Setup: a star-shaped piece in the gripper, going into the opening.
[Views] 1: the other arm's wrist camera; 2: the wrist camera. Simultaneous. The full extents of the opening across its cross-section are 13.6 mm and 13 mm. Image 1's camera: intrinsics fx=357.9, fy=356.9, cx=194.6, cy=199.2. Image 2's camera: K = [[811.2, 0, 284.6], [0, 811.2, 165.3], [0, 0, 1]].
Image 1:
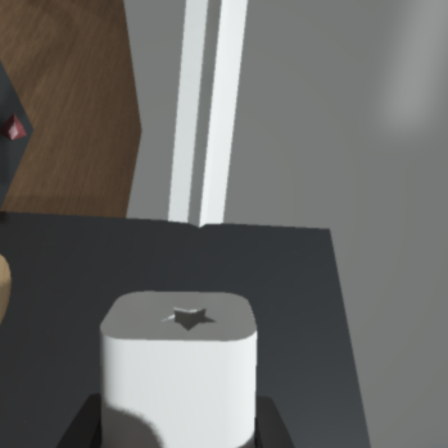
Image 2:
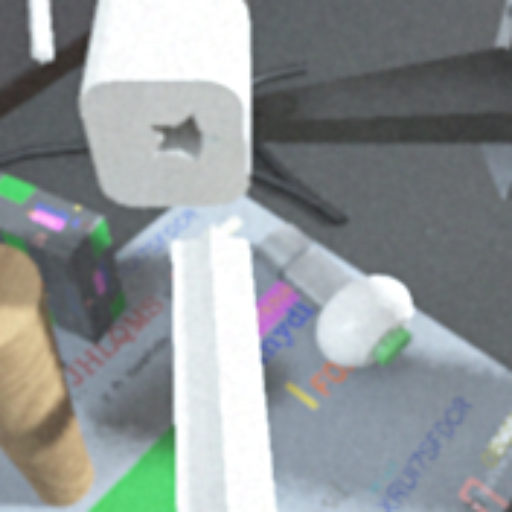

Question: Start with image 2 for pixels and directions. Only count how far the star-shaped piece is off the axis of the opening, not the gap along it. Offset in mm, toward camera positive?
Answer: 1.8 mm
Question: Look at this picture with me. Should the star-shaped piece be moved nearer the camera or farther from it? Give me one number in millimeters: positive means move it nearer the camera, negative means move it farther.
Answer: -1.8 mm
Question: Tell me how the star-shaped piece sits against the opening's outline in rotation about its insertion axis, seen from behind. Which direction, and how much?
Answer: Counterclockwise, 12.1 degrees
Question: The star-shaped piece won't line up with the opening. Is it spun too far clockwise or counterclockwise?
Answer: It's spun 12.1° too far counterclockwise.
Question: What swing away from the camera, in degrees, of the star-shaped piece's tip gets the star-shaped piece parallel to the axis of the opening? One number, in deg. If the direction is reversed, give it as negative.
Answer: -5.7
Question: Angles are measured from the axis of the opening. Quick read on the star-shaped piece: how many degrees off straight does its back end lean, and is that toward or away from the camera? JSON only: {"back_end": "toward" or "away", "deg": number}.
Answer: {"back_end": "toward", "deg": 5.7}
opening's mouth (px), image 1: (189, 317)
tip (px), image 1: (194, 219)
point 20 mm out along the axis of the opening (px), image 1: (189, 237)
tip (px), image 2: (210, 249)
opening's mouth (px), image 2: (183, 139)
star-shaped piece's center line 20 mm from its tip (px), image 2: (216, 355)
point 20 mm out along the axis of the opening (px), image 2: (176, 228)
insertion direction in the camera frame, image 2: [-0.02, -0.77, 0.64]
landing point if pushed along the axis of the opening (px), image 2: (214, 135)
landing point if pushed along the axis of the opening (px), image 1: (193, 328)
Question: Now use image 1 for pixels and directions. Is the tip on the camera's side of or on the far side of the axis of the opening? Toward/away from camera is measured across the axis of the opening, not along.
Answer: camera's side
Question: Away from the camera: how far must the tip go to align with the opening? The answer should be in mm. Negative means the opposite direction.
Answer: 5.9
